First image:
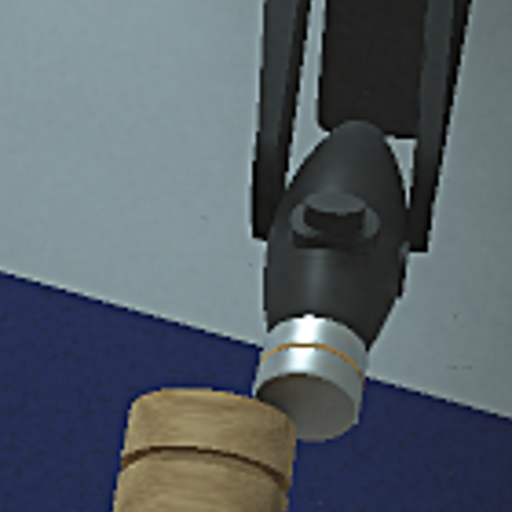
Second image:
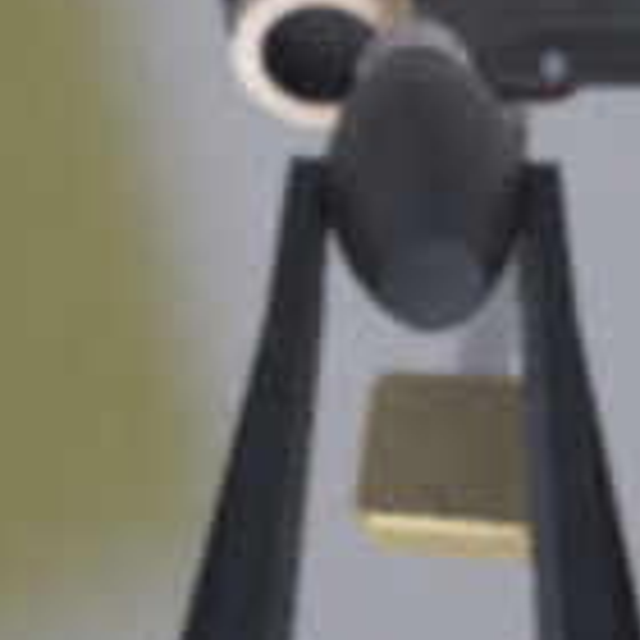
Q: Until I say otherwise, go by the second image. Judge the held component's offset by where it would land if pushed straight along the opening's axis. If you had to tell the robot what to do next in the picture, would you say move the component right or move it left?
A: I'd say move it left.
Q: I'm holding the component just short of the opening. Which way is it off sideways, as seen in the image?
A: Right.
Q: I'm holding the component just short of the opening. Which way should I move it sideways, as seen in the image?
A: Left.
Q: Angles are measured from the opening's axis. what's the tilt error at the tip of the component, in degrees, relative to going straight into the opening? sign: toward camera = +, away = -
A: -17.5°
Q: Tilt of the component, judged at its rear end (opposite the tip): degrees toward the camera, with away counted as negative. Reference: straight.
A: 17.5°
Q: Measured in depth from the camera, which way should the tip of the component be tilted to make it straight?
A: Toward the camera
